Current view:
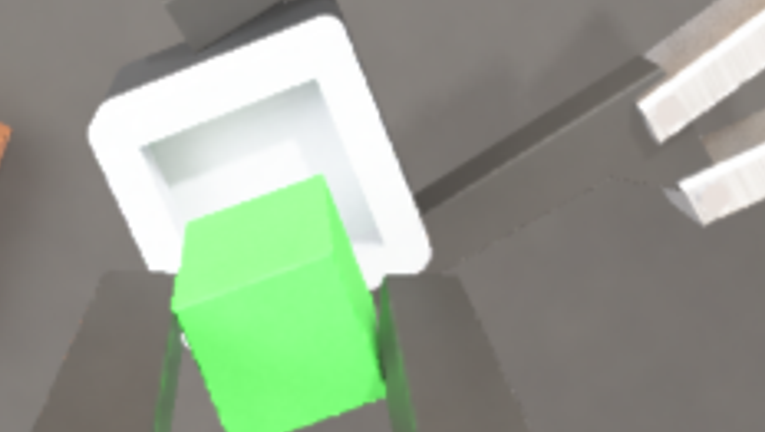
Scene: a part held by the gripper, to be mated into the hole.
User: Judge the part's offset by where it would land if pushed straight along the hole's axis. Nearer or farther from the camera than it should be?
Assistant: farther

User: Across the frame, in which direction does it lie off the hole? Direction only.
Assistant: right

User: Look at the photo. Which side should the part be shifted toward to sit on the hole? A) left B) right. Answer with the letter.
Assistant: A

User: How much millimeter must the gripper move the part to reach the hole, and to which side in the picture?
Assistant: 2.0 mm to the left

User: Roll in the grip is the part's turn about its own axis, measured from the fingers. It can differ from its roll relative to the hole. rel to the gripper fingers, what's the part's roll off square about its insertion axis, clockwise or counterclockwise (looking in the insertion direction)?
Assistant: counterclockwise

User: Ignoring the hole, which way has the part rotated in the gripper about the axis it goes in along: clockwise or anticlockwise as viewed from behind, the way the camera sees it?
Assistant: anticlockwise
